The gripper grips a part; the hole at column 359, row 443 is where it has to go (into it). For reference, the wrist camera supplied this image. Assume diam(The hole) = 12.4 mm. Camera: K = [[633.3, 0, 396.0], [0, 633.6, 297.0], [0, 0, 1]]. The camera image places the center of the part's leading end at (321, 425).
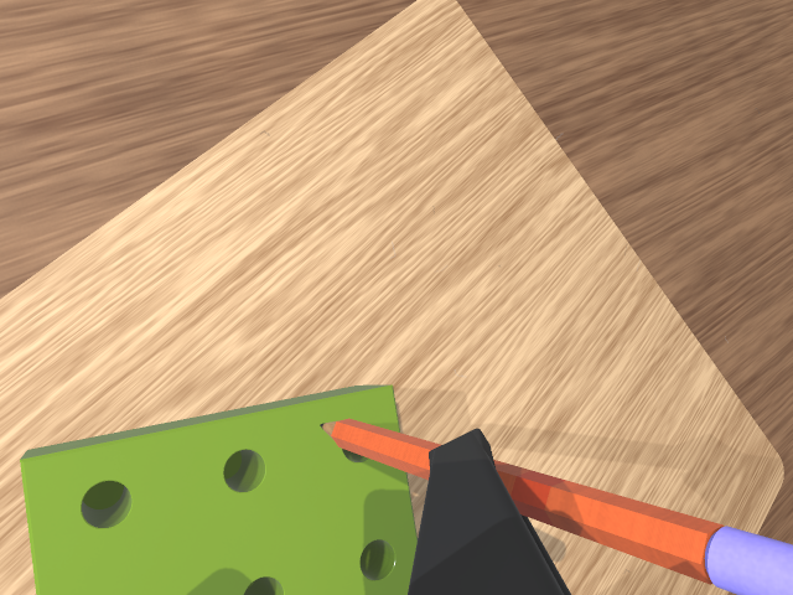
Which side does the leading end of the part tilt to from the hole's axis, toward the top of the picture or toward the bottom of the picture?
up
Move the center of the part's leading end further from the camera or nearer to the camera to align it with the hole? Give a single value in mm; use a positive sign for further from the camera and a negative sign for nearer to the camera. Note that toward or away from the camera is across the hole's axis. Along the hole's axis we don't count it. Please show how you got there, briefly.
Leading end at (321, 425), hole at (359, 443)
Gap along the axis ≈ 7.1 mm
Pushed straight in, it lands at (313, 424)
Its miss has a component of 48.9 px nearer to the camera
Scale that way ≈ 2.9 px/mm
Offset = 48.9 / 2.9 = 16.9 mm
So: +16.9
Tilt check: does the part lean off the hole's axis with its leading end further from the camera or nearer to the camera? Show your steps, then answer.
Leading end at (321, 425)
50 mm back along its center line: (417, 456)
If it were straight, that would be at (394, 435)
The difference has a component of 26.9 px further from the camera
At about 3.71 px/mm, that's 26.9 / 3.71 = 7.3 mm
Its tail end leans asin(7.3 / 50) = 8° that way, so its leading end points nearer to the camera
So: nearer
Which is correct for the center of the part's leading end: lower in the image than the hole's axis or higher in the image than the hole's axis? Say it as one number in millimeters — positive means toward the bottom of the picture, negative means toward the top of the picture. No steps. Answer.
-3.5
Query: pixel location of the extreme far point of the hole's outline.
(376, 445)
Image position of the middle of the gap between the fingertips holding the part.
(474, 471)
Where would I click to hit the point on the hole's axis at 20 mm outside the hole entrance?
(386, 448)
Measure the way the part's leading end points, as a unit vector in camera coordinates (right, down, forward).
[-0.56, 0.02, 0.83]
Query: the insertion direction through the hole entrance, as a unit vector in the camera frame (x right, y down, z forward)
[-0.45, 0.13, 0.88]
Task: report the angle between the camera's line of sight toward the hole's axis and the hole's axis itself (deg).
24 degrees
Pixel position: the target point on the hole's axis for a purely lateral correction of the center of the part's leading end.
(368, 444)
